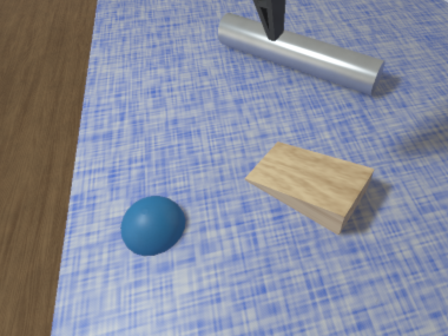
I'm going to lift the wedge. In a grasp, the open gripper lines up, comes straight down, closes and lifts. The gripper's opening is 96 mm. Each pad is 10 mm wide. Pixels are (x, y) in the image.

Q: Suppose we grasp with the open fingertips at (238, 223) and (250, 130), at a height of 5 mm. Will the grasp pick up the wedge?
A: No.
